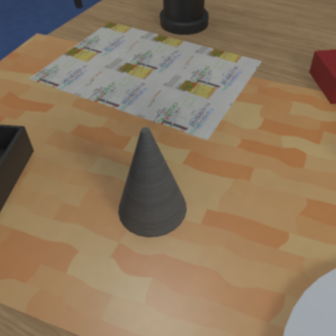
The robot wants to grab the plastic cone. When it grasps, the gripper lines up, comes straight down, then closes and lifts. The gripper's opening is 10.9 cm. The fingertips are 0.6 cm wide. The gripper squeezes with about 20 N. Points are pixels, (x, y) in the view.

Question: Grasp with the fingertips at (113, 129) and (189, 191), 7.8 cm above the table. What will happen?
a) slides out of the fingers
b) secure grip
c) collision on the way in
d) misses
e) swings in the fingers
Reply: b
